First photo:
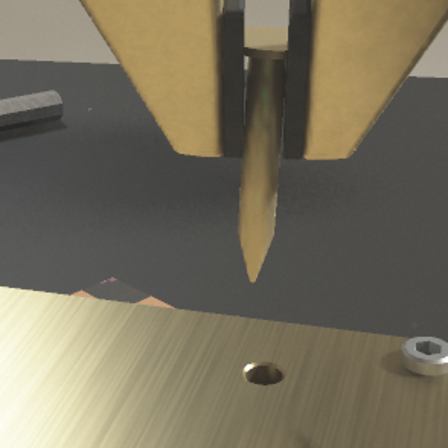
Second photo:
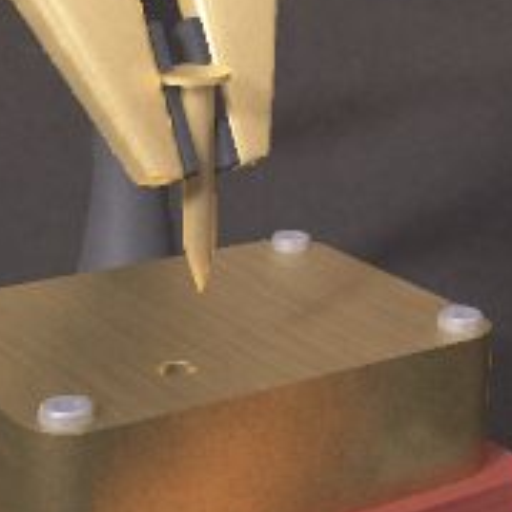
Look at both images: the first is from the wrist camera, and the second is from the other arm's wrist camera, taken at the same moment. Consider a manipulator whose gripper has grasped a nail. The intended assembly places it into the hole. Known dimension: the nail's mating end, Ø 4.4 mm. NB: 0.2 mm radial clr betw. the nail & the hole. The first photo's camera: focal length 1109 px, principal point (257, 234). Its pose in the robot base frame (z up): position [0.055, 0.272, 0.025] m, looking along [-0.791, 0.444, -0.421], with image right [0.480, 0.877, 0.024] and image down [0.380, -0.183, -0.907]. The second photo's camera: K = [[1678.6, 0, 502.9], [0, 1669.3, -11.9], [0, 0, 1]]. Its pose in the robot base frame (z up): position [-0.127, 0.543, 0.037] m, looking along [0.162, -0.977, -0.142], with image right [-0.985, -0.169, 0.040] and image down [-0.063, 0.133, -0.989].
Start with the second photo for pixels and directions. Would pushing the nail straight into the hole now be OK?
No. Tilt the nail's upper end 2 degrees to the right, pivoting on its leading end. Shift the nail 3.3 mm to the left and 1.1 mm further from the camera. Then guide it straight in.
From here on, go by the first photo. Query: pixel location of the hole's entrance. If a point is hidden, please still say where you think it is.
(264, 373)
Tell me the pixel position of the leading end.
(252, 281)
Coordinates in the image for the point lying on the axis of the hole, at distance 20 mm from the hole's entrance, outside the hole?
(268, 228)
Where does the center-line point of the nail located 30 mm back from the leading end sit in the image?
(268, 45)
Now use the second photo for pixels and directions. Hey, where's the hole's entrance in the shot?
(175, 368)
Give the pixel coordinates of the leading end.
(201, 290)
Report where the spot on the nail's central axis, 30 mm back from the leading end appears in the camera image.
(195, 77)
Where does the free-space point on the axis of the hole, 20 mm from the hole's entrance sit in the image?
(177, 228)
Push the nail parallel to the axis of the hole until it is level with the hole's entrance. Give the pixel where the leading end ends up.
(199, 370)
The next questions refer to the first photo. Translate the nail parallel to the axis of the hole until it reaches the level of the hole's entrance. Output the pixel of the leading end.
(250, 360)
